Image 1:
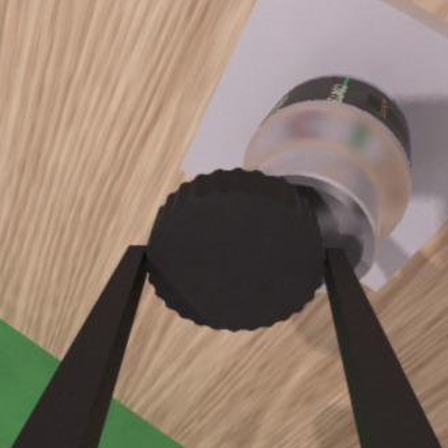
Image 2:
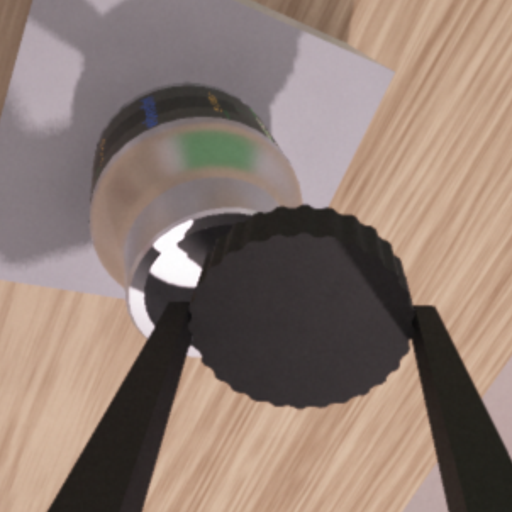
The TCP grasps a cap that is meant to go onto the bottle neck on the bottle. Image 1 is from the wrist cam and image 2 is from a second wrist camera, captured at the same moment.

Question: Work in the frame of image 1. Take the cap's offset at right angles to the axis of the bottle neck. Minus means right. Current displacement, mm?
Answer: 17 mm

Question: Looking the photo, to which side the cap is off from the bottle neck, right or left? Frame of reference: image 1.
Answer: Left

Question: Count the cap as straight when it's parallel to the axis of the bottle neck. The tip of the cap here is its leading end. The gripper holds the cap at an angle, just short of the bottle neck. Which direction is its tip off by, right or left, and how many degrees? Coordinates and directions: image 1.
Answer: Left, 18 degrees

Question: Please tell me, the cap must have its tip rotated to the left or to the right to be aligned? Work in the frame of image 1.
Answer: To the right.

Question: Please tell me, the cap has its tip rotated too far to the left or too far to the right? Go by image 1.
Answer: Too far to the left.
